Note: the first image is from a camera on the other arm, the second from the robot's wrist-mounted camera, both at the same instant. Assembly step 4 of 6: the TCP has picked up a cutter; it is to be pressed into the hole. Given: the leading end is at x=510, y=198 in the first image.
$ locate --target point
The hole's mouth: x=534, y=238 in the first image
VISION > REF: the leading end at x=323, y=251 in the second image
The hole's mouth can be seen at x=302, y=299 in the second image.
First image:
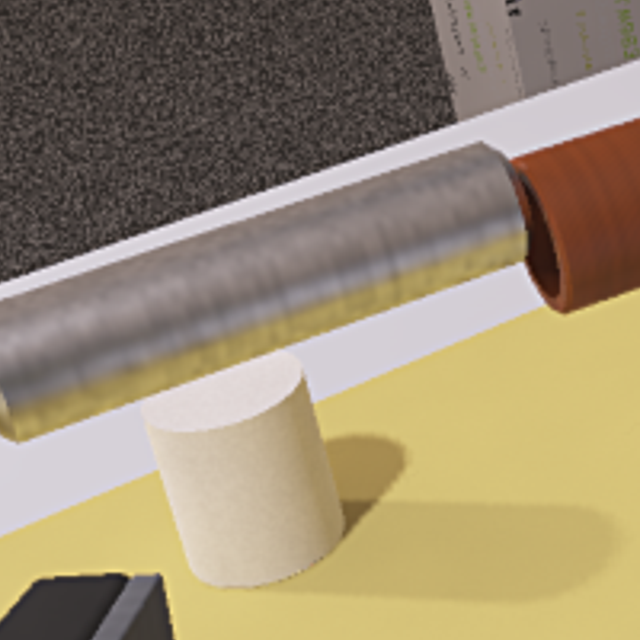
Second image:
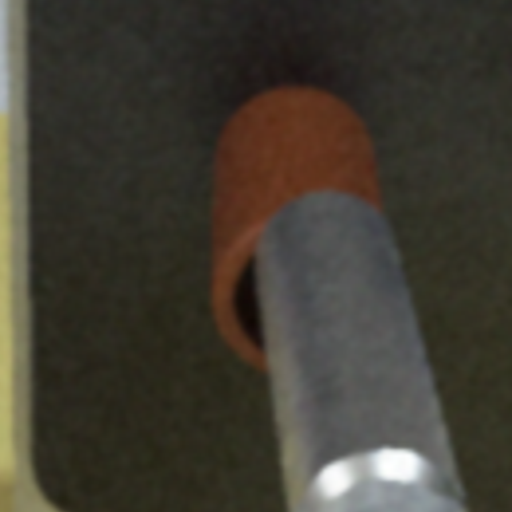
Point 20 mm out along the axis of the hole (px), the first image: x=302, y=316
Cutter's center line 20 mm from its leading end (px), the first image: x=275, y=279
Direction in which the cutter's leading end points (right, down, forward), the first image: [0.86, -0.31, 0.41]
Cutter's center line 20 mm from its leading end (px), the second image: x=347, y=369
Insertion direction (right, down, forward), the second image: [0.06, -0.53, 0.85]
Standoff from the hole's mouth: 1.6 mm
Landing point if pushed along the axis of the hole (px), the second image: x=323, y=243
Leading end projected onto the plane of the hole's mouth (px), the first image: x=528, y=192

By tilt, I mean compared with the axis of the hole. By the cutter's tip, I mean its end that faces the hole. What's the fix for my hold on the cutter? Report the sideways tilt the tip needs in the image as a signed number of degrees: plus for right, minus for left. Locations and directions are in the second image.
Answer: 3°

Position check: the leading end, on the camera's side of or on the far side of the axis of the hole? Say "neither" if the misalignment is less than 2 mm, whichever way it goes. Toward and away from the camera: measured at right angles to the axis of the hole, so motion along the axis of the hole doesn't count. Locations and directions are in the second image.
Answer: Camera's side

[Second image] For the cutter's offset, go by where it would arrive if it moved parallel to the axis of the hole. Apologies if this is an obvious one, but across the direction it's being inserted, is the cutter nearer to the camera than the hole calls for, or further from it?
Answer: nearer

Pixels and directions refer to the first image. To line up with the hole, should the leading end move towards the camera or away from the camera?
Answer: Away

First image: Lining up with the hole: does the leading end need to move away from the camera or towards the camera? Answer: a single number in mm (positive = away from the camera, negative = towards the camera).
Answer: 3.1
